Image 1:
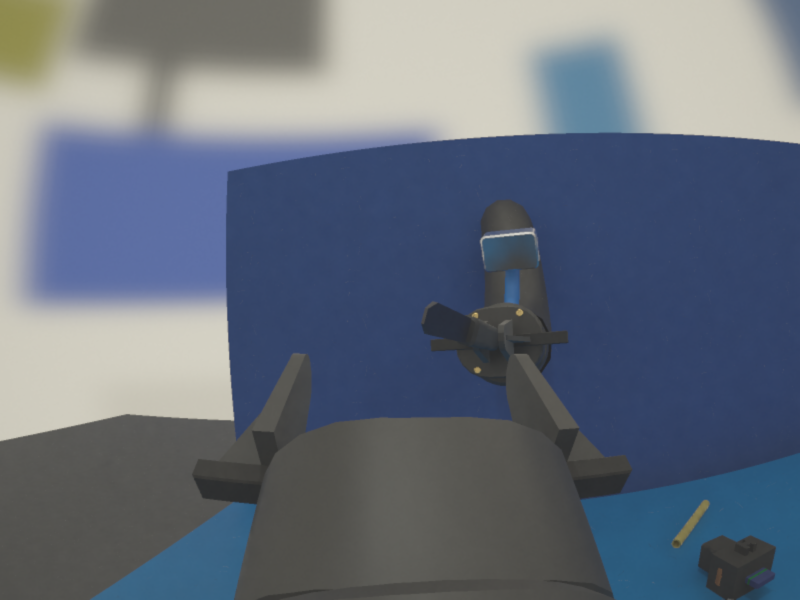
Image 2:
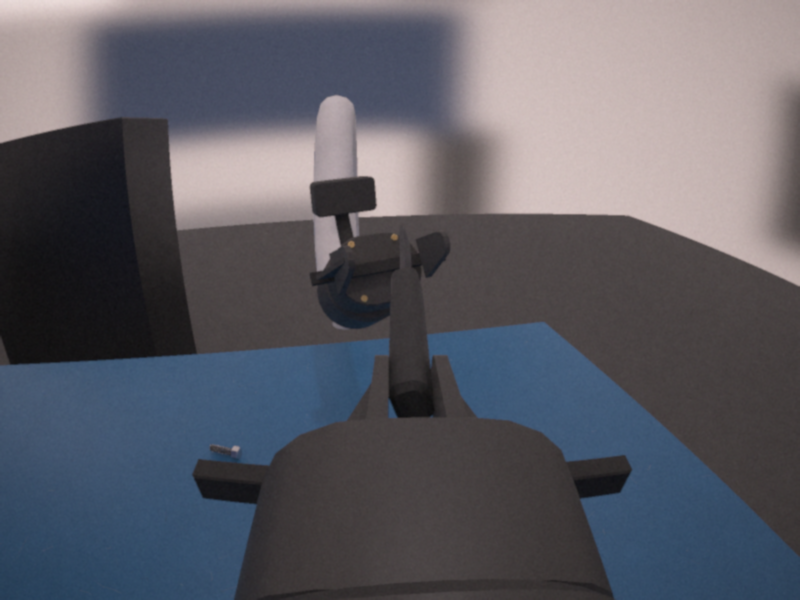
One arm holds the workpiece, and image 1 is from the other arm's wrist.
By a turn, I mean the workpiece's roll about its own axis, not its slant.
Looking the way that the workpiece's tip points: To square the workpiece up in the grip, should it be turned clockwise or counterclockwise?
clockwise
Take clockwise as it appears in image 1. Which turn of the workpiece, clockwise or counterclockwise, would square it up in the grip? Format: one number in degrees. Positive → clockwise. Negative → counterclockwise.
-18
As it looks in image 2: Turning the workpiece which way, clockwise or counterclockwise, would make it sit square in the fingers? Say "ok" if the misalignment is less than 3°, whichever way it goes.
clockwise
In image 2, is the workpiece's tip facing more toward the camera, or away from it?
away
